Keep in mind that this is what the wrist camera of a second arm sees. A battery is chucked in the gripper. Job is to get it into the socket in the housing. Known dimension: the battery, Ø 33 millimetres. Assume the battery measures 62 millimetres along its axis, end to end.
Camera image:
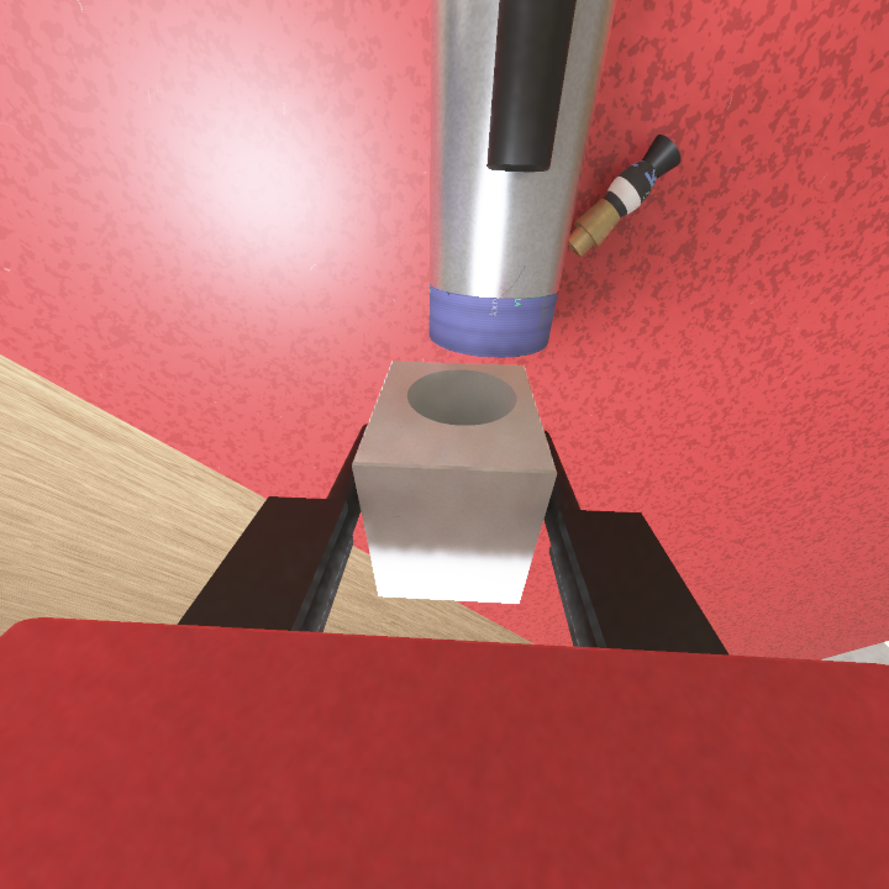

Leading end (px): (487, 337)
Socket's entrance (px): (461, 394)
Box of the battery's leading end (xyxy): [429, 321, 547, 358]
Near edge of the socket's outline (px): (458, 425)
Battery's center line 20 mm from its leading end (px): (495, 257)
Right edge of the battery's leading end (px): (547, 341)
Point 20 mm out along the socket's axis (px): (464, 330)
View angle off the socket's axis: 60°
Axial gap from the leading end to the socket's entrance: 17.7 mm
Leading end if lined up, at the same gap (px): (464, 338)
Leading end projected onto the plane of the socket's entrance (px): (482, 392)
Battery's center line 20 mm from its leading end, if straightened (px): (495, 257)
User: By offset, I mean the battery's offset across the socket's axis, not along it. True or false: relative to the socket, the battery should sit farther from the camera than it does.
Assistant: False
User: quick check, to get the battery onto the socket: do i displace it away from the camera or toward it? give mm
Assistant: toward the camera, 1.7 mm
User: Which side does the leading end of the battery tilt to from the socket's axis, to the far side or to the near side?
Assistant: Near side
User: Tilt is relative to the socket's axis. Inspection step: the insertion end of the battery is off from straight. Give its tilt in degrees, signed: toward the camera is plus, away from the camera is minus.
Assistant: 4°
